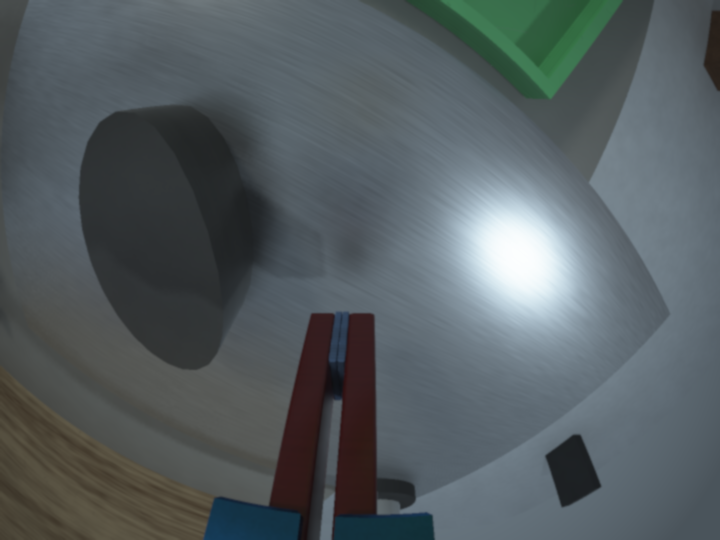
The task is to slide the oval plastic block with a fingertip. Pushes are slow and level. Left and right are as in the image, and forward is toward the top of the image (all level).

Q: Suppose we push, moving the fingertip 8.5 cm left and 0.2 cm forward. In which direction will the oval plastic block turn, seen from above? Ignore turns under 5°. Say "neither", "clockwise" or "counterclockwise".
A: clockwise

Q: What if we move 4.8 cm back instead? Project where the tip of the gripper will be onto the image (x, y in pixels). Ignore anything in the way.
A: (347, 401)

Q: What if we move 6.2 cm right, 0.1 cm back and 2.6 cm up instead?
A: (512, 378)
